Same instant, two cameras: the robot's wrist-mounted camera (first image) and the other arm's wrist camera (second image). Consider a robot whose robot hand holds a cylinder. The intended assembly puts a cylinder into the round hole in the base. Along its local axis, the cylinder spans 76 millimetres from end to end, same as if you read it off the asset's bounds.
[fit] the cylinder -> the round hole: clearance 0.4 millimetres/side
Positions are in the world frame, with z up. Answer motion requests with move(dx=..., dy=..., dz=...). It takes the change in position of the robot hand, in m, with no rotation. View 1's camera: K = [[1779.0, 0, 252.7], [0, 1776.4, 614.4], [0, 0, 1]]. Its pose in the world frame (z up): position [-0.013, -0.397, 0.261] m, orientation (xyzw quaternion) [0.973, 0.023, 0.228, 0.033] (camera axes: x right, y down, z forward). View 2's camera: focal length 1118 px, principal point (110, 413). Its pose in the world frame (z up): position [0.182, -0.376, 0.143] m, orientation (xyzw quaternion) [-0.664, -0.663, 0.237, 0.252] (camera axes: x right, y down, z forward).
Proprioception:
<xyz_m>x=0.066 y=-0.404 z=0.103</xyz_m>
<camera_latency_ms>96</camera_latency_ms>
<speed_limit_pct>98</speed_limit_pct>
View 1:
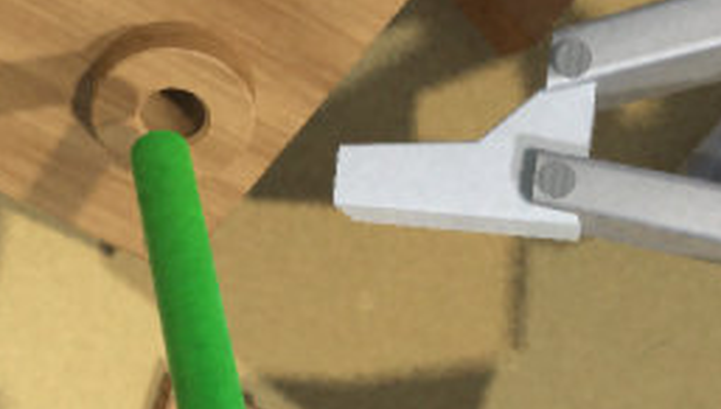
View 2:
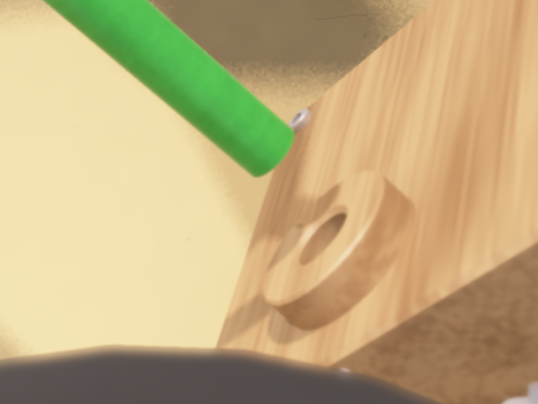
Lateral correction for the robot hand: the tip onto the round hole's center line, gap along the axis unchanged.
move(dx=0.002, dy=-0.002, dz=-0.002)

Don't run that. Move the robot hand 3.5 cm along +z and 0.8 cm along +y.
move(dx=0.000, dy=0.008, dz=0.035)
